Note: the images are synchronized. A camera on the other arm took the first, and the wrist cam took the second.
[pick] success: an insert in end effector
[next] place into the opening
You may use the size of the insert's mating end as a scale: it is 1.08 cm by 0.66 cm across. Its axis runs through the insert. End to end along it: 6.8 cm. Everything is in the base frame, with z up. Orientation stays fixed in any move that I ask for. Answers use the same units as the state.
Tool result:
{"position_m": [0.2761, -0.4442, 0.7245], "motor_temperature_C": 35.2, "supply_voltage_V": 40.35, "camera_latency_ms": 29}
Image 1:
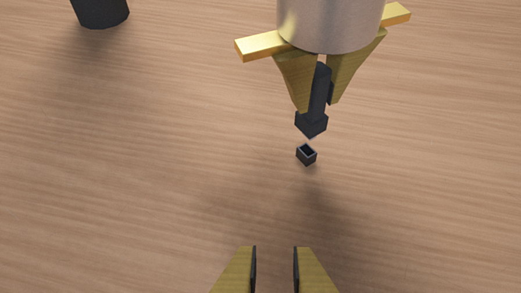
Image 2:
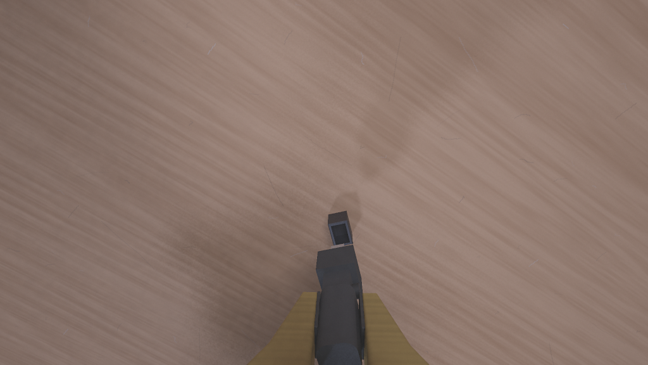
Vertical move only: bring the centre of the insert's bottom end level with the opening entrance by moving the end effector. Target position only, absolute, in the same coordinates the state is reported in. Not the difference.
[0.2761, -0.4442, 0.7051]

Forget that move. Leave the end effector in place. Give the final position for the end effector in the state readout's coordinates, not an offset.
[0.2761, -0.4442, 0.7245]
